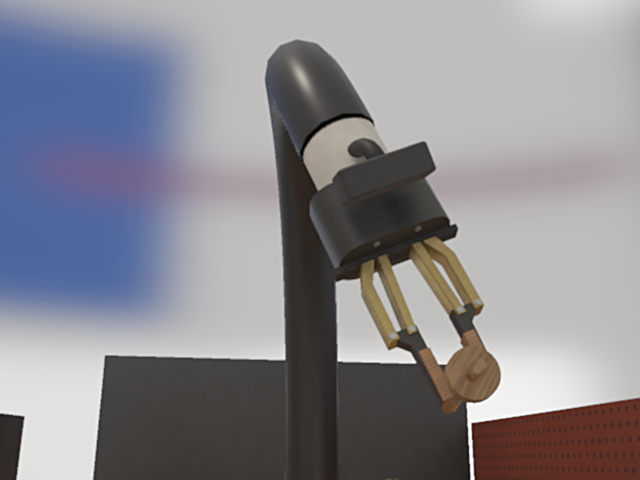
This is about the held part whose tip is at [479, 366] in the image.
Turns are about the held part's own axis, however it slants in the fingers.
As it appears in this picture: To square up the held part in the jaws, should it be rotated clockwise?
yes

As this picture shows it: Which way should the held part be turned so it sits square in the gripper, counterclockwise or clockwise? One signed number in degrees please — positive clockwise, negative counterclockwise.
31

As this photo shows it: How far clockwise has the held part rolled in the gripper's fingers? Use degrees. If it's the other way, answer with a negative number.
-31
